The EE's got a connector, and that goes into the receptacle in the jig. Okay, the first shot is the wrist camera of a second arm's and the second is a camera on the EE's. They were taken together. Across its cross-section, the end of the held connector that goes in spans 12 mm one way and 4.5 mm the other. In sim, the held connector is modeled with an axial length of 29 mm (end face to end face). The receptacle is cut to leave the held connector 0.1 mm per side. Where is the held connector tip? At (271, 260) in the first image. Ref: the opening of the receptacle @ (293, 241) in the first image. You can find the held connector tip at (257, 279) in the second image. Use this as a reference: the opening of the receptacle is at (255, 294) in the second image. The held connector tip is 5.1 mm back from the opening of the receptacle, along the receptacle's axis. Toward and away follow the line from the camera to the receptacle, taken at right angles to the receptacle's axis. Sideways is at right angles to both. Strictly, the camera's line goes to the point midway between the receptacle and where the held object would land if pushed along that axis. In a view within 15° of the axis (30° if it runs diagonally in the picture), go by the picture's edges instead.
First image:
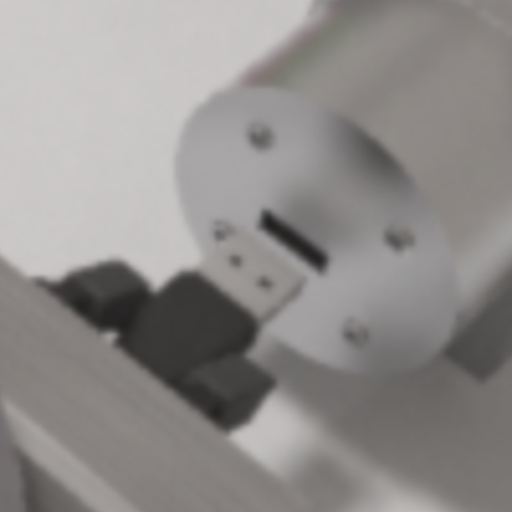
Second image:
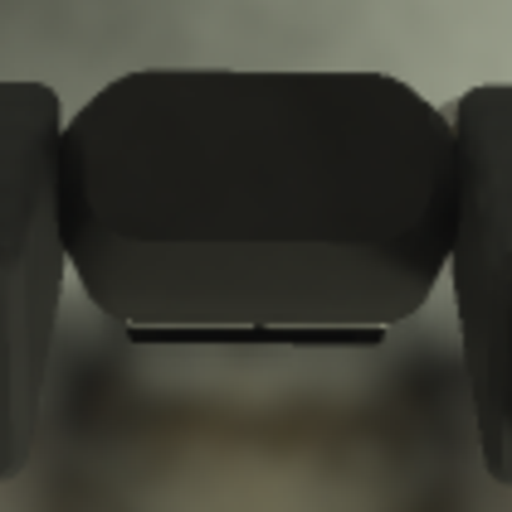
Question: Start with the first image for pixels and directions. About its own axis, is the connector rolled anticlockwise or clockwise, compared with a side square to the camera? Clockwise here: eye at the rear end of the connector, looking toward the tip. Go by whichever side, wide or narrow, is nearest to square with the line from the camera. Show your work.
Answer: Across its tip, its midline runs from (238, 235) to (304, 285)
Square to the camera, that would run from (242, 229) to (300, 291)
So it's rolled about 17° anticlockwise
So: Anticlockwise
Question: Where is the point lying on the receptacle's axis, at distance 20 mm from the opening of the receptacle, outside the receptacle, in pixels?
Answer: (206, 317)
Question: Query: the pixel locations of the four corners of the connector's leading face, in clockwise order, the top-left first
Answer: (242, 225), (308, 276), (300, 294), (235, 244)
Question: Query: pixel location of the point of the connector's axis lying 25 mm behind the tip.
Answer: (160, 356)
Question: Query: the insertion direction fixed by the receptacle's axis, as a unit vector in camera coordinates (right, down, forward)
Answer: [0.71, -0.54, 0.45]
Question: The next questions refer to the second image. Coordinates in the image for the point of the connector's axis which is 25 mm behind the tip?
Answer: (258, 178)
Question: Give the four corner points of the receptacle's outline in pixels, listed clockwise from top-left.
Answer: (129, 245), (383, 247), (384, 344), (127, 342)
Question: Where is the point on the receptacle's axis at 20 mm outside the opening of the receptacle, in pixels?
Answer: (256, 224)
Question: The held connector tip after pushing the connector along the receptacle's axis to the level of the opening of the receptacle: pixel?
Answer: (257, 294)
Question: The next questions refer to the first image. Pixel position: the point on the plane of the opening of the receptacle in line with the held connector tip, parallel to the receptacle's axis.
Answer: (293, 241)
